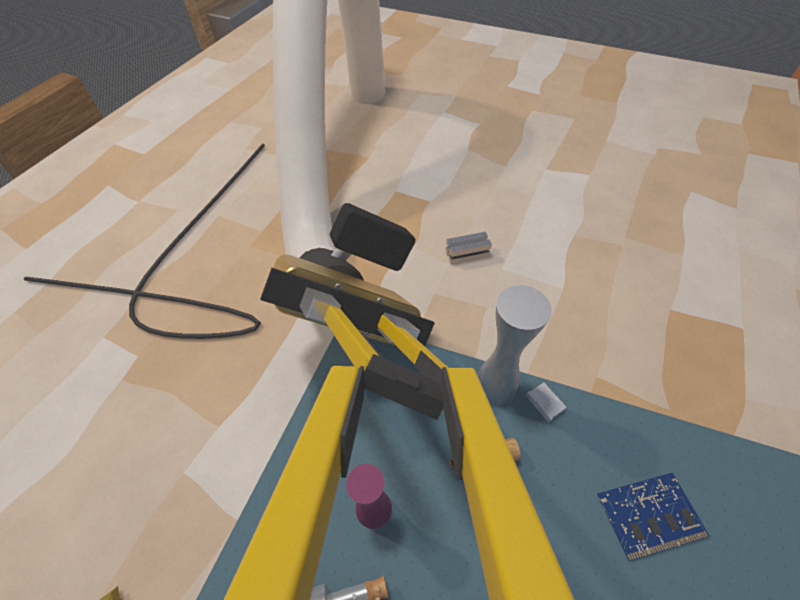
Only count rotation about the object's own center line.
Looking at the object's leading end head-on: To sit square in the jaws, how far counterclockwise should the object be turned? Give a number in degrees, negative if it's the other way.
-23
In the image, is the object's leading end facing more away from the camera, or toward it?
Away
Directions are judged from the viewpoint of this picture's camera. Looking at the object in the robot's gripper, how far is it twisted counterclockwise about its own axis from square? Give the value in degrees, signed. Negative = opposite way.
-23
